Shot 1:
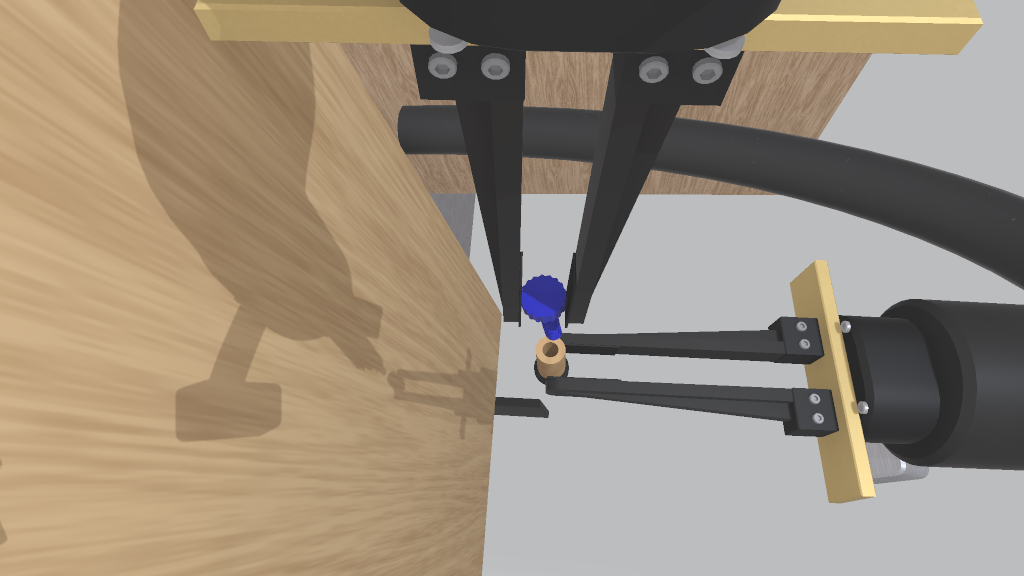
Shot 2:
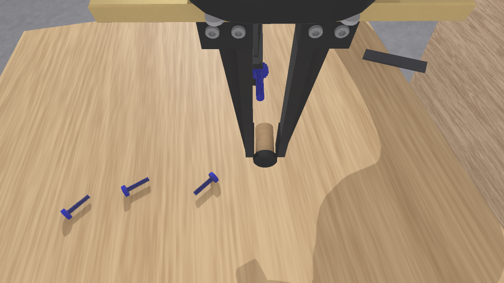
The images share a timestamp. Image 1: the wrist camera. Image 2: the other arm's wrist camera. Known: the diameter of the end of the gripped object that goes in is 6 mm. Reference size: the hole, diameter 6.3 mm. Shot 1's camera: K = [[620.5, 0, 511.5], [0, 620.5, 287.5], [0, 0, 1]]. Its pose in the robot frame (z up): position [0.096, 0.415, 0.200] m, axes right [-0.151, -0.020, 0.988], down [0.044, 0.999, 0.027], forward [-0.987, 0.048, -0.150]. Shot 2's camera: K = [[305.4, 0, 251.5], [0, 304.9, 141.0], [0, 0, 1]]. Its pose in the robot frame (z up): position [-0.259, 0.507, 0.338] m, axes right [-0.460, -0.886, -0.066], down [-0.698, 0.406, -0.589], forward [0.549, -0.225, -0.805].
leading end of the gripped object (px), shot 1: (553, 332)
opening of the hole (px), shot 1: (550, 349)
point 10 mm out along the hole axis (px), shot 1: (550, 340)
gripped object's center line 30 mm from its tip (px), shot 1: (543, 299)
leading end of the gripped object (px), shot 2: (260, 98)
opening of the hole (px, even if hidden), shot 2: (264, 127)
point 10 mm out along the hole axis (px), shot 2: (263, 116)
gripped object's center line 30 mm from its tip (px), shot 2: (259, 71)
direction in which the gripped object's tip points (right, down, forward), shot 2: [0.01, 0.78, -0.62]
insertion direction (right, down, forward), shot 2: [0.00, 0.84, -0.55]
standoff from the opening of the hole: 24.5 mm
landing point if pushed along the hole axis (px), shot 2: (260, 126)
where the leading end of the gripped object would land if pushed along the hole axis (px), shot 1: (554, 355)
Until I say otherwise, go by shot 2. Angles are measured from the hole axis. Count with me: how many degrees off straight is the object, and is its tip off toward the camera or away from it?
5 degrees, toward the camera.
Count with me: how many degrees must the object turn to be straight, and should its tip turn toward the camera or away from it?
5 degrees, away from the camera.
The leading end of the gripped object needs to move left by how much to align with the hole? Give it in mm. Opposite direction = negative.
-2.3
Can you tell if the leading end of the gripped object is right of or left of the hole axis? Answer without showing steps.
left
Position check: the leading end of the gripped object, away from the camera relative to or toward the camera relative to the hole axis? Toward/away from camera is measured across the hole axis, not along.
toward
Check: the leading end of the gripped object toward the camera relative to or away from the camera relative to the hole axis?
toward
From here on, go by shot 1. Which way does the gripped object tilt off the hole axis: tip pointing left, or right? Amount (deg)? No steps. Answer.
right, 5°
